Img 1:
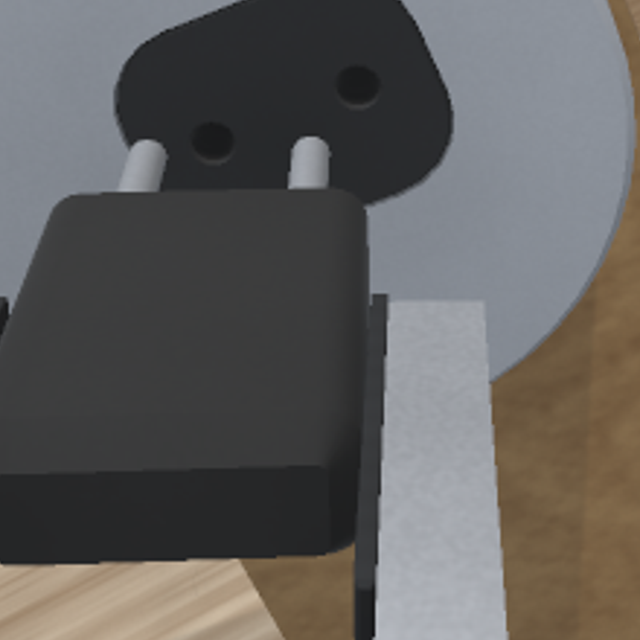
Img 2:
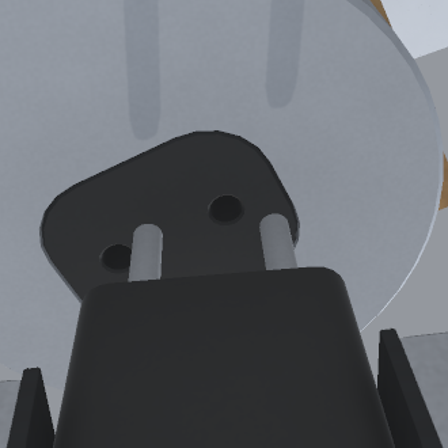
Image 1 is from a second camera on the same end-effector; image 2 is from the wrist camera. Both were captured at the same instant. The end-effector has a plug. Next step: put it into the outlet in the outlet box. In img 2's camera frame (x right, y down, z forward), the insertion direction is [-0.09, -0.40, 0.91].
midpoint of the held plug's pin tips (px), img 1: x=230, y=152
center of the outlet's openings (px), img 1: x=284, y=115
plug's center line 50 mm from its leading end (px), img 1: x=169, y=470
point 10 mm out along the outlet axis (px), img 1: x=275, y=156
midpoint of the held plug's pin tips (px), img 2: x=211, y=228
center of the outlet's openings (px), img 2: x=171, y=234
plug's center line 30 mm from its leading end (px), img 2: x=219, y=389
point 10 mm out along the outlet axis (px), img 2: x=172, y=279
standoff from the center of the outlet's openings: 3.4 mm
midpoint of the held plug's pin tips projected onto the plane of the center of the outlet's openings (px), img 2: x=209, y=215
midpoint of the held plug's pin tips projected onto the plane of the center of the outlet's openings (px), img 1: x=234, y=138
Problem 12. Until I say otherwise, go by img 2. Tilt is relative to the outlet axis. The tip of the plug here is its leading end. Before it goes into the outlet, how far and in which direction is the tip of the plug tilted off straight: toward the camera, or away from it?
2.6° away from the camera
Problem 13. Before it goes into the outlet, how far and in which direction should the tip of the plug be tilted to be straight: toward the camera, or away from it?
2.6° toward the camera
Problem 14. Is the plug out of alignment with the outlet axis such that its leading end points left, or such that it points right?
right
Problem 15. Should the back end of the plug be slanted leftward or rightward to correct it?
It should be slanted rightward.
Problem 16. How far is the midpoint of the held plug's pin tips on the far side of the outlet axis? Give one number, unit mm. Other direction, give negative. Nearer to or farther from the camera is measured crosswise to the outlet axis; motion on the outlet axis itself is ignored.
-3.2
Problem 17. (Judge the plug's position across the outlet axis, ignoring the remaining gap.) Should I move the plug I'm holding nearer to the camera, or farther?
I should move it farther.
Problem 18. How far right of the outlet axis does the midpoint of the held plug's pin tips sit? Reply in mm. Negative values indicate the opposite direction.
6.1
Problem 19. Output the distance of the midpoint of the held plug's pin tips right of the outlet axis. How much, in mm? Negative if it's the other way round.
6.1
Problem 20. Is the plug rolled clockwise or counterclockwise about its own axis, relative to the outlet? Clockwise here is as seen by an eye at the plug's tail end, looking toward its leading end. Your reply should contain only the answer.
clockwise
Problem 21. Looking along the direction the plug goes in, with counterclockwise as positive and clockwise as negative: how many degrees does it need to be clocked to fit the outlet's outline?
22.6°
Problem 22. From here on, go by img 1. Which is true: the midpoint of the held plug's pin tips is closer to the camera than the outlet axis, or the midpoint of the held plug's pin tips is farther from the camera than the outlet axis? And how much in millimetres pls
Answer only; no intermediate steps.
farther, 4.5 mm
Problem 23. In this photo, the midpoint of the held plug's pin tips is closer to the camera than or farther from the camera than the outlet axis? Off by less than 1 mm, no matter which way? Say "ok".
farther
